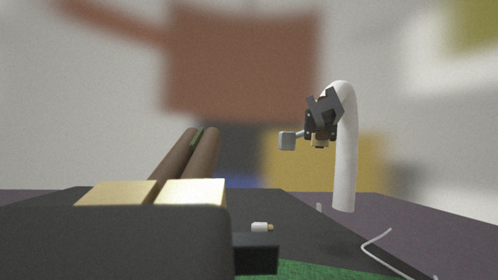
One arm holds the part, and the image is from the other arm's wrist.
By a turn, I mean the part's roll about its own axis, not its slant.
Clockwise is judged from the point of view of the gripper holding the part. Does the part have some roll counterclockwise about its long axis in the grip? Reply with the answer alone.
No
